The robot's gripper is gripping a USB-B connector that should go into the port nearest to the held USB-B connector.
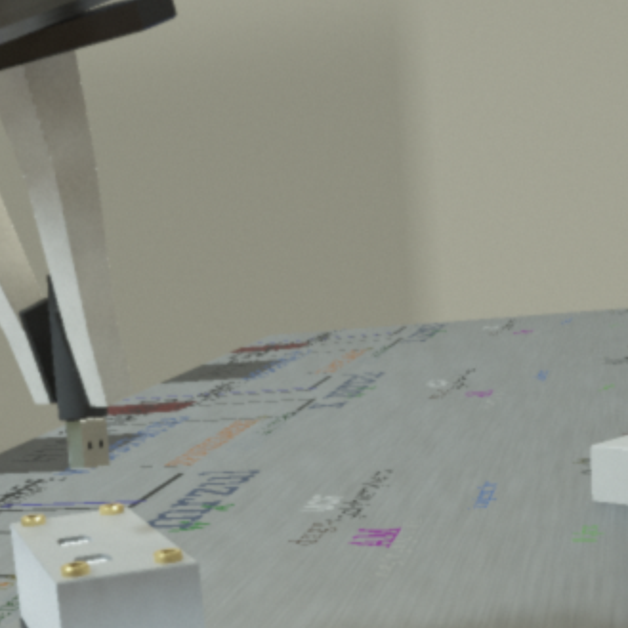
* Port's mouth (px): [74, 539]
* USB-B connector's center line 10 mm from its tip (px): [84, 427]
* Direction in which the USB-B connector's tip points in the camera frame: [0.09, 0.99, 0.09]
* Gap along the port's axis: 17 mm
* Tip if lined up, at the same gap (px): [66, 471]
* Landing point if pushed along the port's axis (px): [95, 537]
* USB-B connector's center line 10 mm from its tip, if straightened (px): [83, 427]
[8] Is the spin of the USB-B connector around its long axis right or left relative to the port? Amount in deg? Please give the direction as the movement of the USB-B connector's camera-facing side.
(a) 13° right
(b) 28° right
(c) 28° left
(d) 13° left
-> b
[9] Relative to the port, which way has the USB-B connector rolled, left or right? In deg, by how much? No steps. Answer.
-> 28° right
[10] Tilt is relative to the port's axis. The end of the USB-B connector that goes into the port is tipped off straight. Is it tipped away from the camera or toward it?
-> toward
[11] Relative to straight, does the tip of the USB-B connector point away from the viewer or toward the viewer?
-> toward
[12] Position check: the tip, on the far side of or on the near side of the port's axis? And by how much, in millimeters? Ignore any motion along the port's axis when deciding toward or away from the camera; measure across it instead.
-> 1 mm to the far side
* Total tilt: 6°
